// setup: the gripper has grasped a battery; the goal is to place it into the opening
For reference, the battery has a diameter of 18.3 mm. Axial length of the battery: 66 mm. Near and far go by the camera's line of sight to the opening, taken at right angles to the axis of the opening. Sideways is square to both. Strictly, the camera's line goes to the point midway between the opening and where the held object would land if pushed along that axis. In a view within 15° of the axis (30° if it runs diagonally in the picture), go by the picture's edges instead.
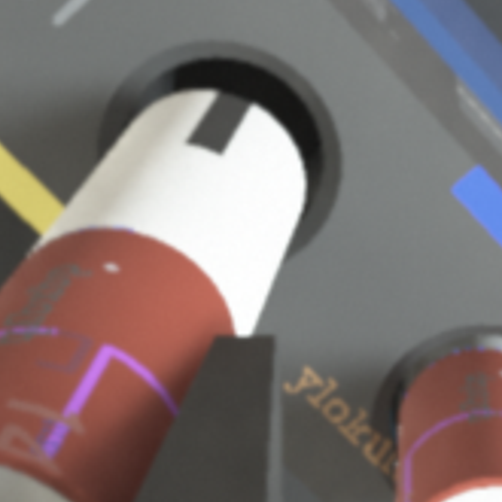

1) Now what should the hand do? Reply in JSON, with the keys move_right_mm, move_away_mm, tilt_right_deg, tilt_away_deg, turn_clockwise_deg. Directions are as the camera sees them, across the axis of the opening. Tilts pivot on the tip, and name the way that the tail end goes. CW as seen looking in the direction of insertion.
{"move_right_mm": -0.1, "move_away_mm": -0.6, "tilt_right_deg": 1, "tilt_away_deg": -8, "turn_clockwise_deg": 0}
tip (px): (211, 179)
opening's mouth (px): (220, 161)
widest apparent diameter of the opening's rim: 208 px
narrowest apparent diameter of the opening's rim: 194 px
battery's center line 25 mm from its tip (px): (148, 287)
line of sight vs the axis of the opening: 16°
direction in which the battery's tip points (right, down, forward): [0.02, -0.43, 0.90]
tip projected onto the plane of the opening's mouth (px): (218, 167)
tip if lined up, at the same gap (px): (213, 173)
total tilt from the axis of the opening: 8°
